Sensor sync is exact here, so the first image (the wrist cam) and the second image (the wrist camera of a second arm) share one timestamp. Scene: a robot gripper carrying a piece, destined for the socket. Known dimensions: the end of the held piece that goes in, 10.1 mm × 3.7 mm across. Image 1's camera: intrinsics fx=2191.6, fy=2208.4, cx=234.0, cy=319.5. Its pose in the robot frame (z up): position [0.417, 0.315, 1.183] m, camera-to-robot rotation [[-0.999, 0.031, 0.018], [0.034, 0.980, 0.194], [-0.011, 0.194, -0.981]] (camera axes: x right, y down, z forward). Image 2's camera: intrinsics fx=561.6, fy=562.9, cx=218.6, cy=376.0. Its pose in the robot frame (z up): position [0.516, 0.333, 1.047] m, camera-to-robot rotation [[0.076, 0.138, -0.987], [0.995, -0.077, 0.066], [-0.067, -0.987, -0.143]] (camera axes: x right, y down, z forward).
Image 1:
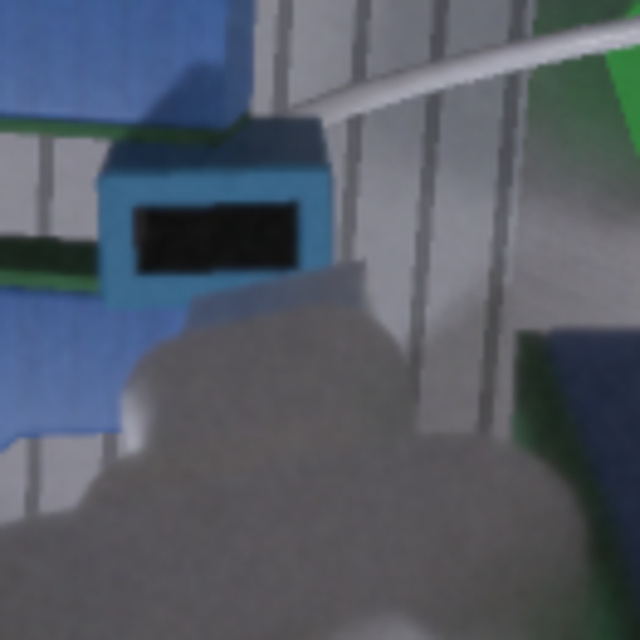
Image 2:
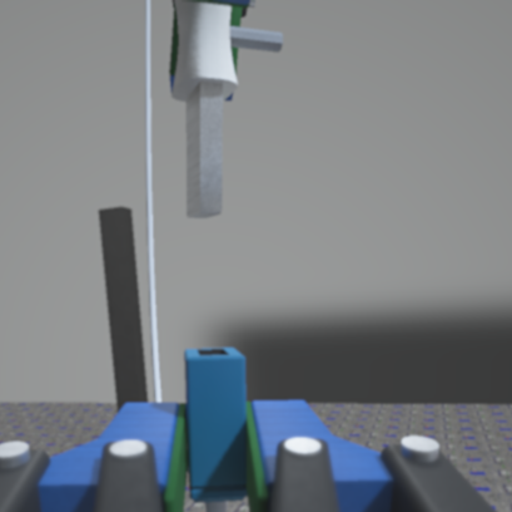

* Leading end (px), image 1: (285, 306)
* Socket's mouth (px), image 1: (216, 238)
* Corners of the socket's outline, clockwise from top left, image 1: (131, 205), (299, 200), (301, 271), (134, 276)
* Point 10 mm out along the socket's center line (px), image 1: (214, 271)
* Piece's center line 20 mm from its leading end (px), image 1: (268, 414)
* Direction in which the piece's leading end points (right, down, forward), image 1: [0.07, -0.26, 0.96]
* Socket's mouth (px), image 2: (212, 352)
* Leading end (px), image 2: (203, 215)
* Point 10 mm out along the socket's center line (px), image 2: (210, 292)
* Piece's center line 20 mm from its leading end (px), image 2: (203, 90)
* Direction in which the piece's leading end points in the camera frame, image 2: [-0.01, 0.98, 0.19]
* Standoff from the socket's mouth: 2.3 cm
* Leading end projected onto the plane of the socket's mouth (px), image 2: (207, 349)
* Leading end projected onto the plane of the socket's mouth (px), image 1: (280, 226)
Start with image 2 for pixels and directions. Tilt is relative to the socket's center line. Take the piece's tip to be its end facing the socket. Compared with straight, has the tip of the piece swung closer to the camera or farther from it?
farther
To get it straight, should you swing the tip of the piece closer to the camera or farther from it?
closer
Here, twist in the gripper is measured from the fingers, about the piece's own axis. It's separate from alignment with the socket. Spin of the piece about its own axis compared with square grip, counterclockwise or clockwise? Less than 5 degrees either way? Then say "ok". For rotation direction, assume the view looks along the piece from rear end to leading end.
Counterclockwise
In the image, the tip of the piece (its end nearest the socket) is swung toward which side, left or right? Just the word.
left
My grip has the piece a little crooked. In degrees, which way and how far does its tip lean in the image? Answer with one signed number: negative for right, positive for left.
2°
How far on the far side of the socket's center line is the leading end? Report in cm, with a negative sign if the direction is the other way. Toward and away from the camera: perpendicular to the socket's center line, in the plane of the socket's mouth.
0.4
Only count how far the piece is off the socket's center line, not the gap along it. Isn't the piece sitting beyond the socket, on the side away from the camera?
Yes
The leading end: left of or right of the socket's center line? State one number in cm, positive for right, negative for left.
-0.1
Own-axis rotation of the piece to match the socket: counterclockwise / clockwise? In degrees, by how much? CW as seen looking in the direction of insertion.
12 degrees clockwise
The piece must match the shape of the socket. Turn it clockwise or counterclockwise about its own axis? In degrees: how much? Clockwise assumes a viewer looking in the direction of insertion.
12 degrees clockwise
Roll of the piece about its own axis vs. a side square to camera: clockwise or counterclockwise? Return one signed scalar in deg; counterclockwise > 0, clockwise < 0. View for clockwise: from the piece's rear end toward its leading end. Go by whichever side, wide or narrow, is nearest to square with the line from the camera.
14
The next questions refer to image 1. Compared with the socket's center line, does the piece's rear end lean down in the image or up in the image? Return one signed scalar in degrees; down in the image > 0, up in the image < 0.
2
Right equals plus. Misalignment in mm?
4 mm
